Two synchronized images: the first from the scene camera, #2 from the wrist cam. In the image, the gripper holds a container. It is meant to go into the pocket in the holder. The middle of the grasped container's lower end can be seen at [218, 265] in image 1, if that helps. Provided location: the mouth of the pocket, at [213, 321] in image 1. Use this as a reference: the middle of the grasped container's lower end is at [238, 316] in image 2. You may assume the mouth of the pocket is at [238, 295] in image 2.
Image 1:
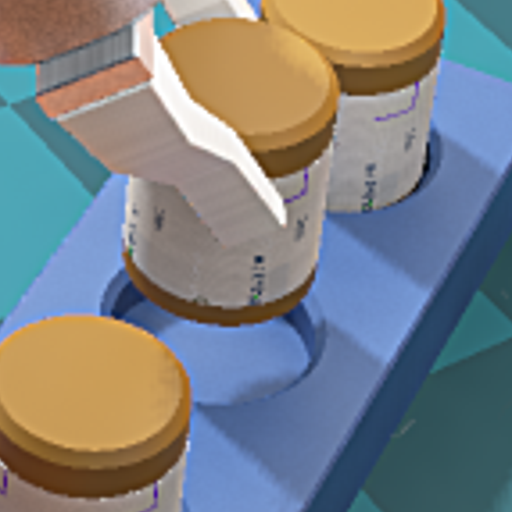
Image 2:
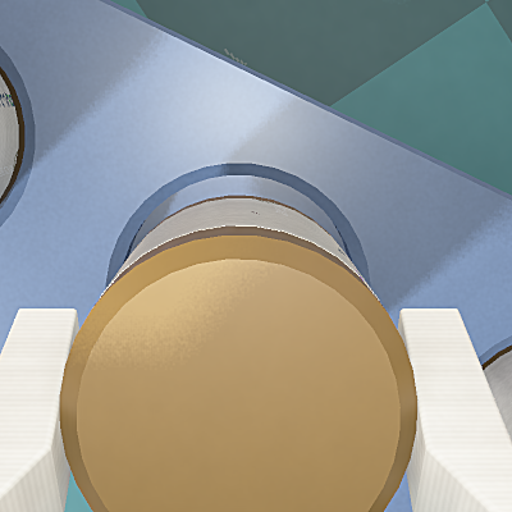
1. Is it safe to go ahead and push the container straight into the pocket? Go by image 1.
Yes. It's lined up and straight, so push it straight in.
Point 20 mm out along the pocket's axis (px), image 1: [222, 241]
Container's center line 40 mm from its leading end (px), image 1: [237, 98]
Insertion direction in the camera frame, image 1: [-0.03, 0.83, 0.55]
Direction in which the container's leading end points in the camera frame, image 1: [-0.03, 0.83, 0.55]
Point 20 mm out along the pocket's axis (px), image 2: [238, 323]
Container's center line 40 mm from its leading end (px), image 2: [238, 401]
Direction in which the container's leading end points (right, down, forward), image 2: [0.00, -0.10, 1.00]
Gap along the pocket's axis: 14.0 mm
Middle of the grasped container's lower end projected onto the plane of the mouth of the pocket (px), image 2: [238, 297]
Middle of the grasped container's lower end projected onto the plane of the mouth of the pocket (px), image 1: [211, 321]
